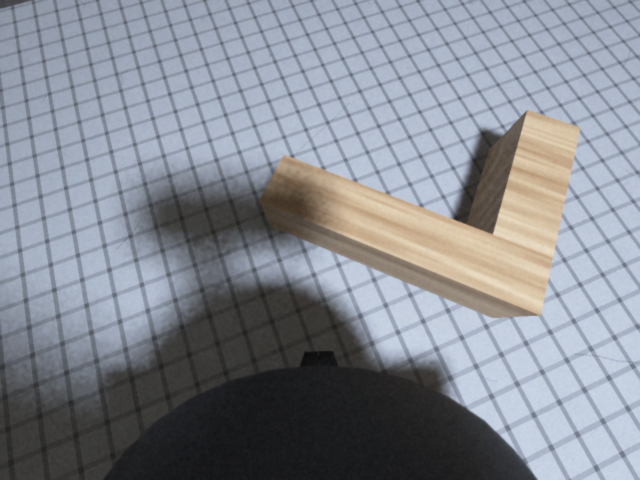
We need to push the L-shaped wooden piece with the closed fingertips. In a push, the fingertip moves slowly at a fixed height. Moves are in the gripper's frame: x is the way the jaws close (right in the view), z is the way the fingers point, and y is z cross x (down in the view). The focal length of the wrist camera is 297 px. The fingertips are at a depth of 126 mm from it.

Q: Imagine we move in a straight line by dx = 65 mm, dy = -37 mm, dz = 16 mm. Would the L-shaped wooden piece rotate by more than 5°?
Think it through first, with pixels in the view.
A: The push goes from [319, 363] to [460, 268].
In the view, it goes mostly right.
The center of mass is at [438, 223]. Projected to the push's height, it's at [433, 227].
The push's line passes below the center of mass.
Pushing right, below the center of mass, turns it counterclockwise.
Answer: Yes.
